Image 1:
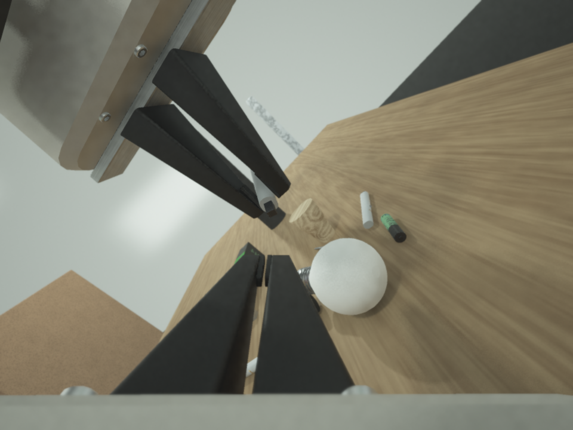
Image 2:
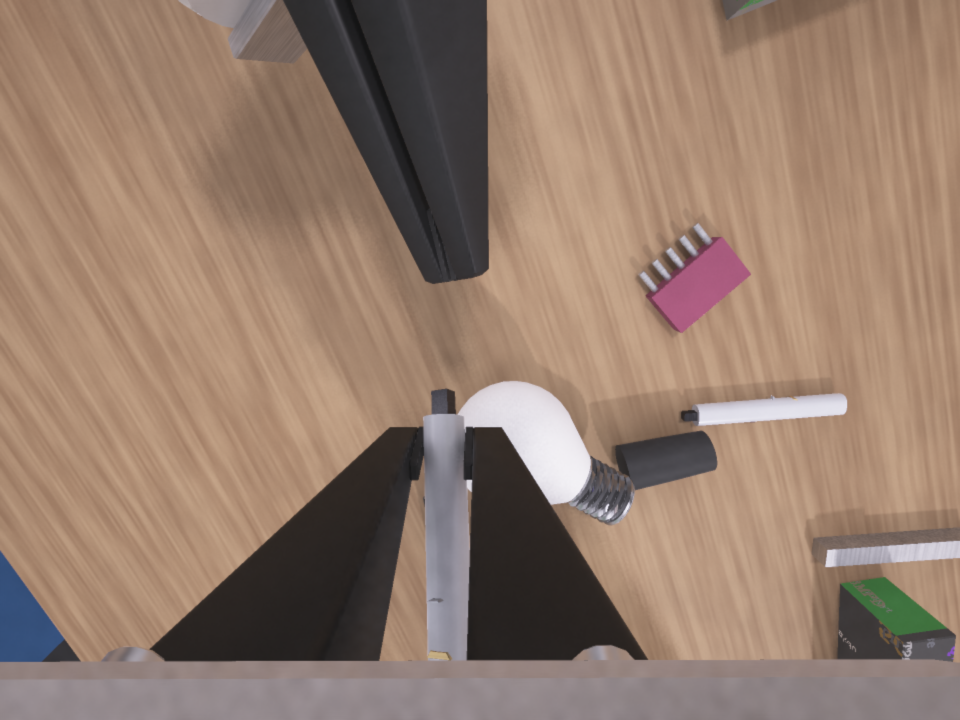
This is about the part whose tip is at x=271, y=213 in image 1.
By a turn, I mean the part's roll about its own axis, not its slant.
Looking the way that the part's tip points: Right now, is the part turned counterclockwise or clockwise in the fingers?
counterclockwise
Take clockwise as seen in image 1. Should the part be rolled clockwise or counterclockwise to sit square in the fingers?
counterclockwise
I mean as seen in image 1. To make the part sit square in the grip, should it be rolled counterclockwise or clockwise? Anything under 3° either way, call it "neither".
counterclockwise
